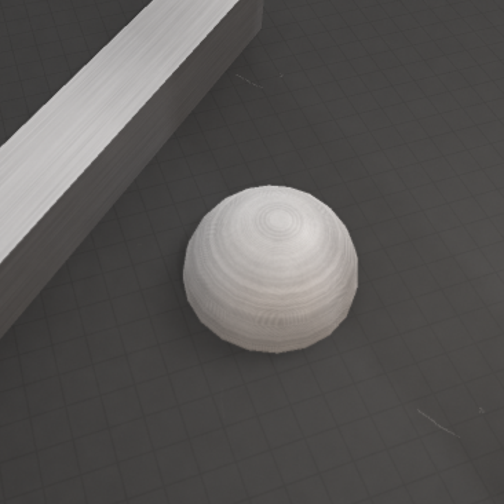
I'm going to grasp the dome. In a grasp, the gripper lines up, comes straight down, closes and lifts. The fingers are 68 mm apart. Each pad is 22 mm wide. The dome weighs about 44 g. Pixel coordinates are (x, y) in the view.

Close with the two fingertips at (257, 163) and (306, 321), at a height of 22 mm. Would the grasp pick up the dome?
No.
